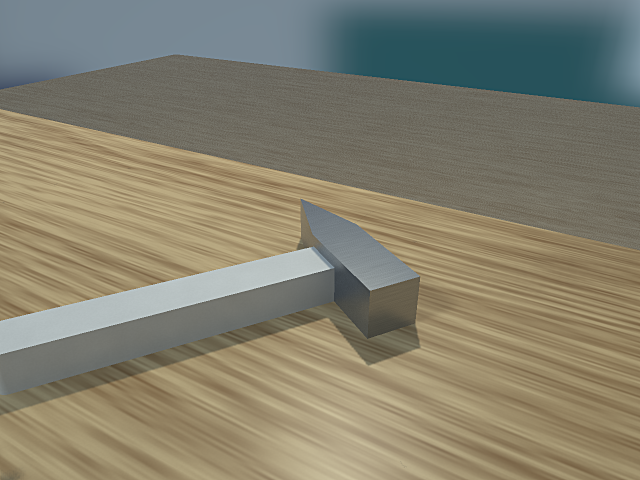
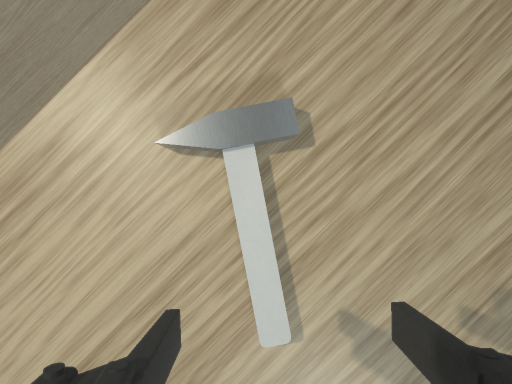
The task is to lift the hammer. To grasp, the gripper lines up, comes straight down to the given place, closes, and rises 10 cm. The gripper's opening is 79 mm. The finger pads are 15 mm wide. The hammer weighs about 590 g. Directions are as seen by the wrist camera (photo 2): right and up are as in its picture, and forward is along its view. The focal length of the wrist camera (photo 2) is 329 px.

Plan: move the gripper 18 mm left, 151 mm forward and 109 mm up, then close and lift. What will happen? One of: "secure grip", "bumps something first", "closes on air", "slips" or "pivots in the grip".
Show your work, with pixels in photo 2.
Open fingertips: (200, 122) and (295, 119)
Their height above the table: 4 mm
Way in: a finger hits the hammer at (196, 126).
Answer: bumps something first
